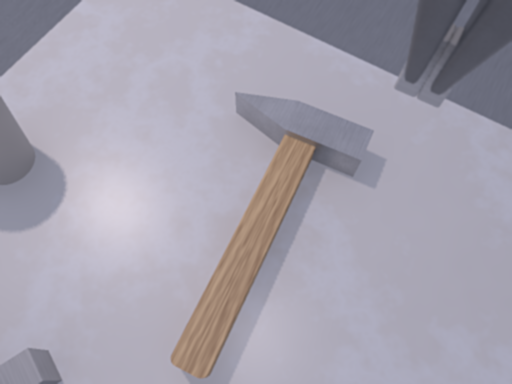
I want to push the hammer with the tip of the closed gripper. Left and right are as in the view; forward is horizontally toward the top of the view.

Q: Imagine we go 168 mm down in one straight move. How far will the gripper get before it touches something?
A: All the way
